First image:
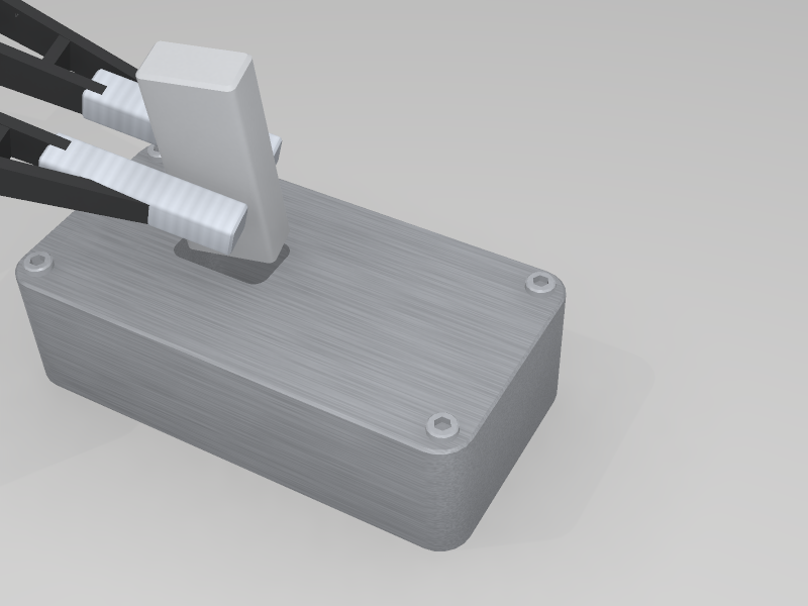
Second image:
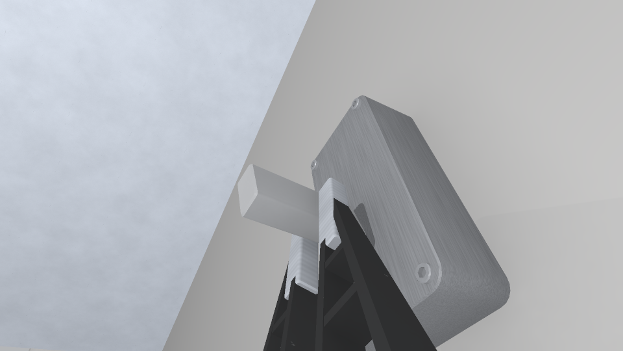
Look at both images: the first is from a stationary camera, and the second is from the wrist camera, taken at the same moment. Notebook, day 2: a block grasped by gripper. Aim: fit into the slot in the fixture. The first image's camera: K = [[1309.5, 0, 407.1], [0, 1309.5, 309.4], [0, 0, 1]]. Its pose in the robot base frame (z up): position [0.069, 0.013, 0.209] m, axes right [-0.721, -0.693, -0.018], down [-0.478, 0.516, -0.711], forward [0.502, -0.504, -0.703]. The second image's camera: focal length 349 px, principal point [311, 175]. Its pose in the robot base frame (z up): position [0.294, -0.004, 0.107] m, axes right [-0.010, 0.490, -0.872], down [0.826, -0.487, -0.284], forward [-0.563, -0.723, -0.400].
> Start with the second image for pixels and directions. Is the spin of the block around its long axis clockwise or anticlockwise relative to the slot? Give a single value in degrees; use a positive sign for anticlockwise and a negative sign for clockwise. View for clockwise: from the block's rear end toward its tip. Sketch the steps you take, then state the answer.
Across its tip, its midline runs from [345, 237] to [358, 221]
Matched to the slot, that would run from [344, 235] to [359, 222]
So it's rolled about 12° anticlockwise
Answer: 12
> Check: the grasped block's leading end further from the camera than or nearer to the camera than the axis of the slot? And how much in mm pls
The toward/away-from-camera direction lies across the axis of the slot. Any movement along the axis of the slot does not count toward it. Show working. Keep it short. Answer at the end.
The second image: tip at [351, 229], slot at [359, 232]
The first image: tip at [239, 240], slot at [231, 250]
Let g be the gap along the axis, d the offset away from the second image's camera, and s the offset downward in the second image
s ≈ -0.2 mm
In the second image it looks 3.1 mm out along the axis: 0.83 g + 0.55 d = 3.1
In the first image it looks 1.9 mm across the axis (right is positive): 1.0 d - 0.08 s = 1.9
Solving: g = 2.5 mm, d = 1.9 mm
Answer: further, 1.9 mm
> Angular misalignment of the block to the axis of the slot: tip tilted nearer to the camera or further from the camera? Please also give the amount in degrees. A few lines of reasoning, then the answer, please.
If it were straight, the block would be seen about 58° from end-on
It's seen about 53° from end-on
Its rear end leans 58 - 53 = 5° nearer to the camera, so its tip points further from the camera
Answer: further, 5°
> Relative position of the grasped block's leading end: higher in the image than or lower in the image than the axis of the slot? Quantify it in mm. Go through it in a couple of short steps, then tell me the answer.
Tip at [351, 229], slot at [359, 232]
Gap along the axis ≈ 2.5 mm
Pushed straight in, it lands at [356, 230]
Its miss has a component of 0.6 px toward the top of the picture
Scale that way ≈ 2.58 px/mm
Offset = 0.6 / 2.58 = 0.2 mm
Answer: higher, 0.2 mm
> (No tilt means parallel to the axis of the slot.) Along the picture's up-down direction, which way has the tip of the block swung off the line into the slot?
Downward
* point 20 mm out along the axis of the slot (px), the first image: [220, 173]
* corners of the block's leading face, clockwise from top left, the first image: [208, 217], [287, 231], [272, 263], [191, 248]
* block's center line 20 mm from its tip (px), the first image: [221, 169]
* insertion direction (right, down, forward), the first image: [0.02, 0.71, 0.70]
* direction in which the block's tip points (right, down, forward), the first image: [0.08, 0.63, 0.77]
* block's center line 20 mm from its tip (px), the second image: [310, 213]
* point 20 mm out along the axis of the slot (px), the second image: [314, 220]
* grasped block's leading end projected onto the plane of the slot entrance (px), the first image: [241, 249]
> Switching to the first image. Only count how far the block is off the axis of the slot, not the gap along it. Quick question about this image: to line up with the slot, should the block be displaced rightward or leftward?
It should be displaced leftward.
